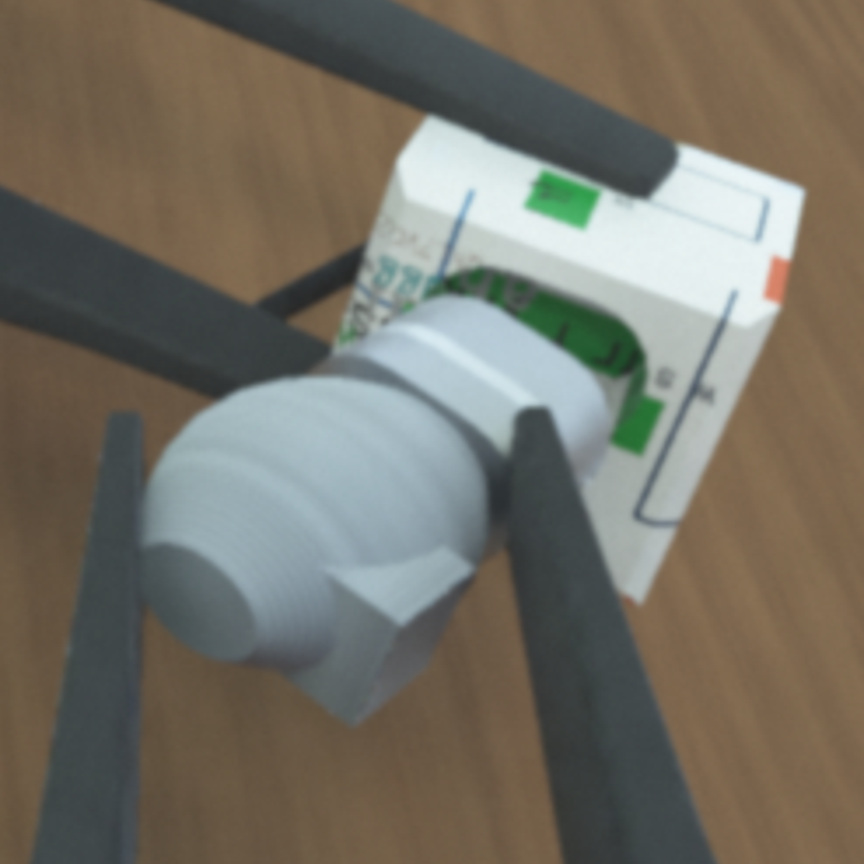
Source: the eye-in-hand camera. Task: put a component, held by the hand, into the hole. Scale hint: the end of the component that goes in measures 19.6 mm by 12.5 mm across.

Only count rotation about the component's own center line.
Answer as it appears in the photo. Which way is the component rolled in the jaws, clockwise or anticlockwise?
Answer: clockwise
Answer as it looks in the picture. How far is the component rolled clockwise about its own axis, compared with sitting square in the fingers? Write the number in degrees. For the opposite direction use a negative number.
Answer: 21
